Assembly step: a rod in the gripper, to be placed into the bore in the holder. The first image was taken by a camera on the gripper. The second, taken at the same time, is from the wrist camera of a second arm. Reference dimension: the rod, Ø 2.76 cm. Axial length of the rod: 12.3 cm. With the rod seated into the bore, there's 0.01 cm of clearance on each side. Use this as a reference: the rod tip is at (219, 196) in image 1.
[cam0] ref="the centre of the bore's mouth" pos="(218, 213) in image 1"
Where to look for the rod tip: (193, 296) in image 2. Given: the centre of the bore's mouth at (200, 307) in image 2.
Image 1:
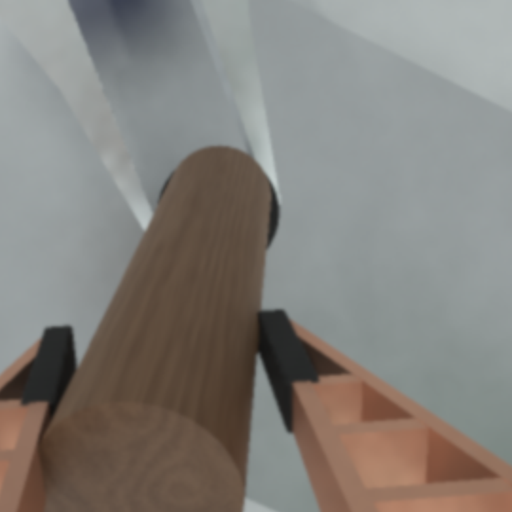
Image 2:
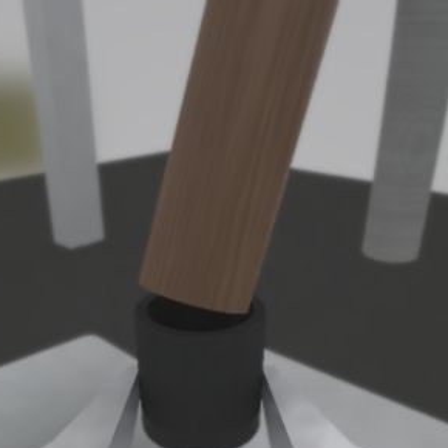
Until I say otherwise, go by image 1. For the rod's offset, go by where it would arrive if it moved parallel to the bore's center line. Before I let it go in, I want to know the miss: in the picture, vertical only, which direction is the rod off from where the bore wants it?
Up
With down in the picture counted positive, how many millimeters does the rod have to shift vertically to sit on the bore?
4.7 mm
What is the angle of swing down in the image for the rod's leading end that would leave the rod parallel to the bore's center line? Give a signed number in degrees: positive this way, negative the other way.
+19
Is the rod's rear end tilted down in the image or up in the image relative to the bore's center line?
Down
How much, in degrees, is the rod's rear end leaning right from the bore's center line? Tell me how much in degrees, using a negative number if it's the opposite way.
-9
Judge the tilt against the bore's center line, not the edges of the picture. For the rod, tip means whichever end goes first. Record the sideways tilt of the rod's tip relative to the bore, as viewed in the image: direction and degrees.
Right, 9°
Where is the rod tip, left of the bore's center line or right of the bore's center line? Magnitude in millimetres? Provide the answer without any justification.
Left, 0.2 mm
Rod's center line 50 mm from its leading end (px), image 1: (199, 268)
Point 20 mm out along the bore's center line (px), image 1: (224, 214)
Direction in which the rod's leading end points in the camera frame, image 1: [0.14, -0.44, 0.89]
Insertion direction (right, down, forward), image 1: [-0.02, -0.13, 0.99]
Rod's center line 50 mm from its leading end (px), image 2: (251, 78)
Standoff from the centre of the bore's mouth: 5.1 mm
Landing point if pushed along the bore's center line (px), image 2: (194, 314)
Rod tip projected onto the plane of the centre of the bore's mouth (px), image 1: (217, 196)
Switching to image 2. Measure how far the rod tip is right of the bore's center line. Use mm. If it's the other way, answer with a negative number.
-1.6
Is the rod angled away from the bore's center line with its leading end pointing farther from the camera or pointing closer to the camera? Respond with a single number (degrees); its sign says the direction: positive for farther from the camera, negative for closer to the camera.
-14
